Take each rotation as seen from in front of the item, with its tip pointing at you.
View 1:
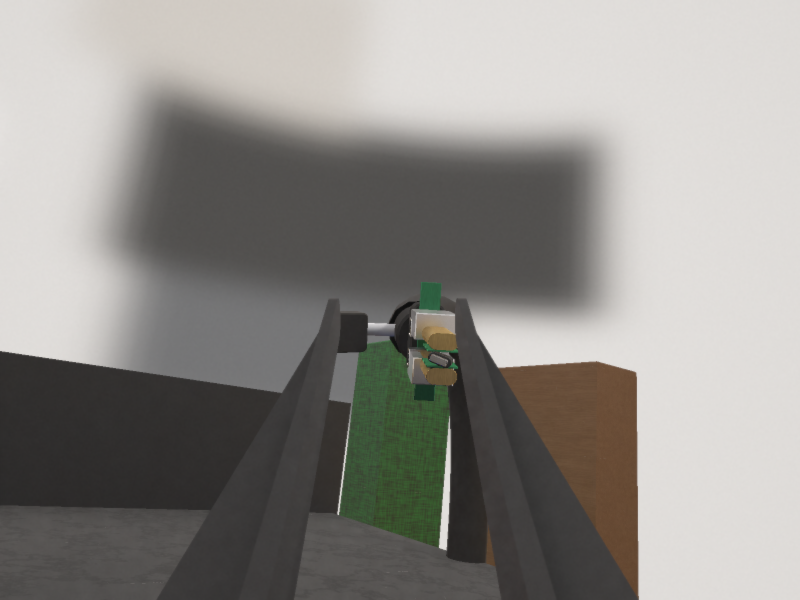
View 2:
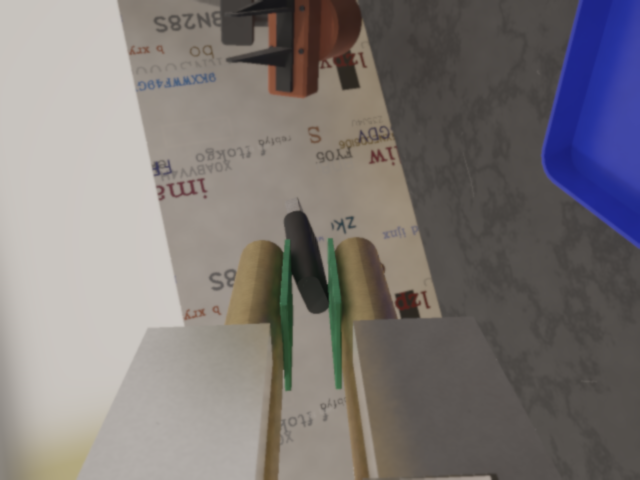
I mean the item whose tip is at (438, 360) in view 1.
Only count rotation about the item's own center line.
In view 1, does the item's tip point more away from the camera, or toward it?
toward

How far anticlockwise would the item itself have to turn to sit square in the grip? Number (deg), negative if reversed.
+18

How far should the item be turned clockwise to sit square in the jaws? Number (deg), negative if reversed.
-18
